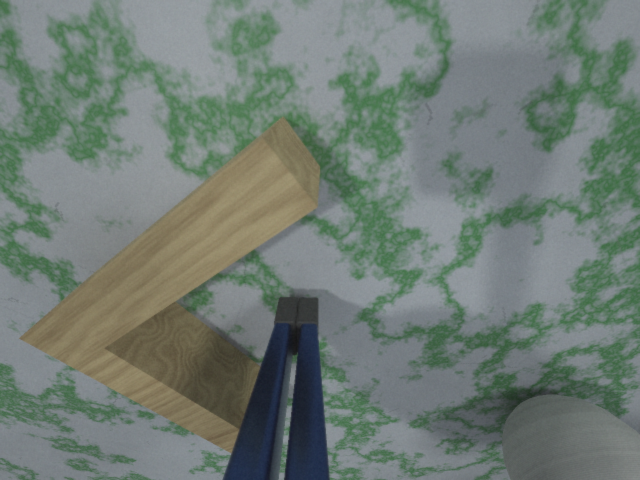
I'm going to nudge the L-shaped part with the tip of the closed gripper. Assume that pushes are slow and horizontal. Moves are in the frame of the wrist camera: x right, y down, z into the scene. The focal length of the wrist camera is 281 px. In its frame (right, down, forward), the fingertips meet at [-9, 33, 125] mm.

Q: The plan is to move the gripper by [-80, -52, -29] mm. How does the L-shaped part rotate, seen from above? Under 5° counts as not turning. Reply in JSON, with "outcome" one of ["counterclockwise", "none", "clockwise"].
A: {"outcome": "counterclockwise"}
